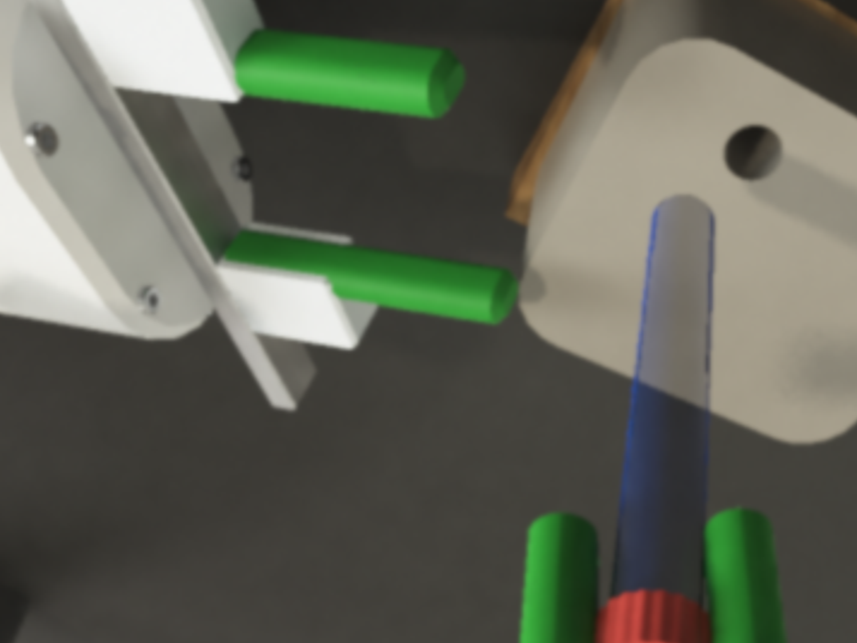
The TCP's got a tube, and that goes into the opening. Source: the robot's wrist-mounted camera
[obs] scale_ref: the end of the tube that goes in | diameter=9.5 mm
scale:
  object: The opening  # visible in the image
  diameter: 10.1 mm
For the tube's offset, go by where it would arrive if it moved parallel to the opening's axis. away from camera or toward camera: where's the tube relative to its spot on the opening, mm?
toward camera, 5 mm

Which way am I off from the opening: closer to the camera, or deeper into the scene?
Closer to the camera.

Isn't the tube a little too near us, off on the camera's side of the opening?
Yes

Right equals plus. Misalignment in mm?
-12 mm

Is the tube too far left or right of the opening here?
left

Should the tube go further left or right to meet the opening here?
right

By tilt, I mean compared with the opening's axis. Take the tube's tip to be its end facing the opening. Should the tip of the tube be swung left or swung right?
It should be swung left.
